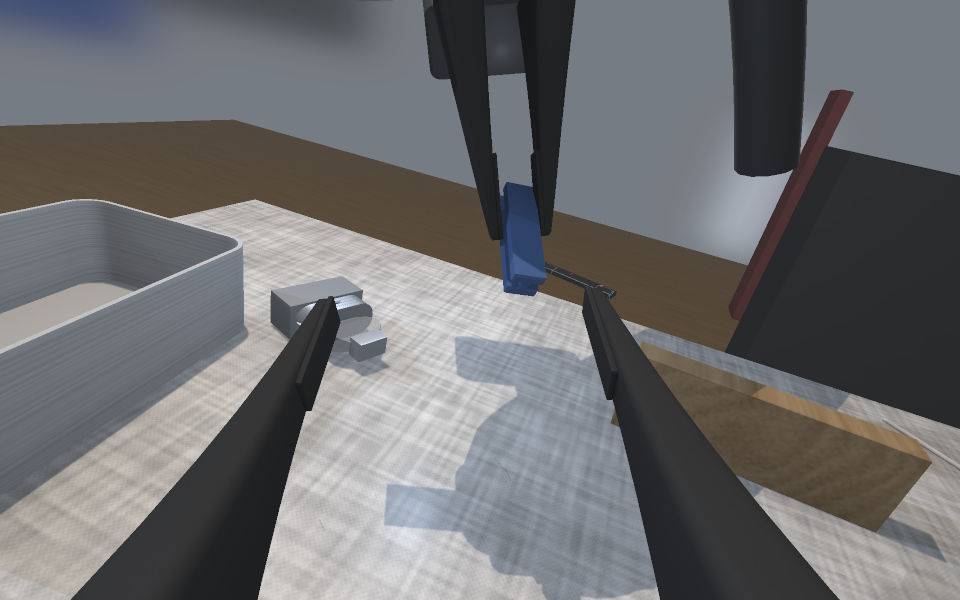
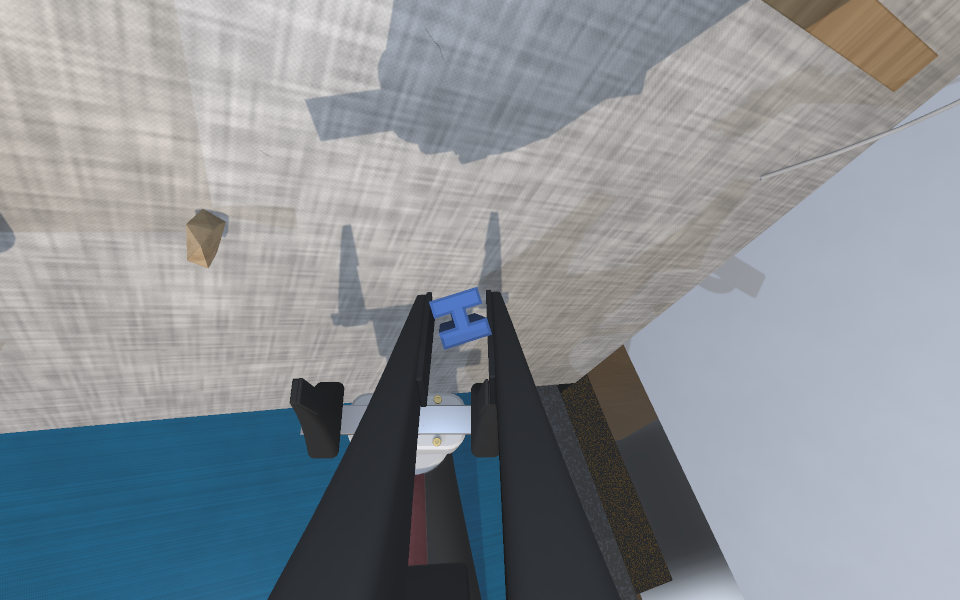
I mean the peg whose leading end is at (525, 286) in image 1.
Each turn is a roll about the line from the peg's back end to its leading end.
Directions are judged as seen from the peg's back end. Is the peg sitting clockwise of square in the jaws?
No
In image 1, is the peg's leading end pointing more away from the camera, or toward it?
Toward
